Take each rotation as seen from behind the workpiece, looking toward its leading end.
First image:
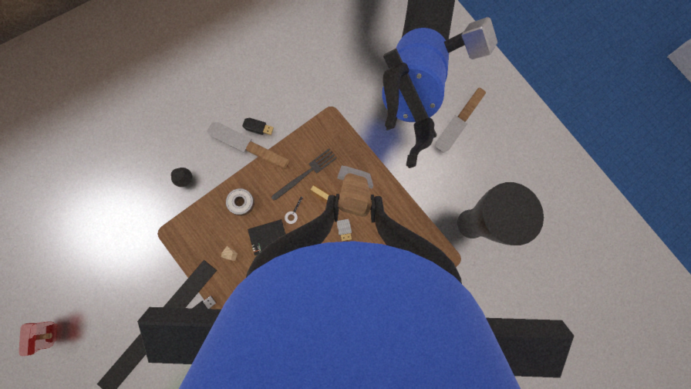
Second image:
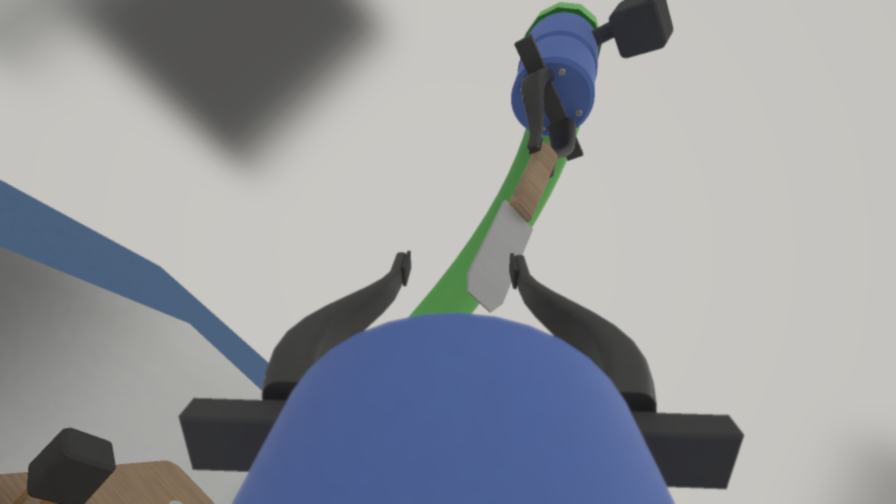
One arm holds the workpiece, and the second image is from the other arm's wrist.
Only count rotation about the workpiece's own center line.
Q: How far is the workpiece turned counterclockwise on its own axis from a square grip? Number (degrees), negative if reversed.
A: -15

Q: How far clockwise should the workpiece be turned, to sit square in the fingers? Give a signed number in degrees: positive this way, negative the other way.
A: -15
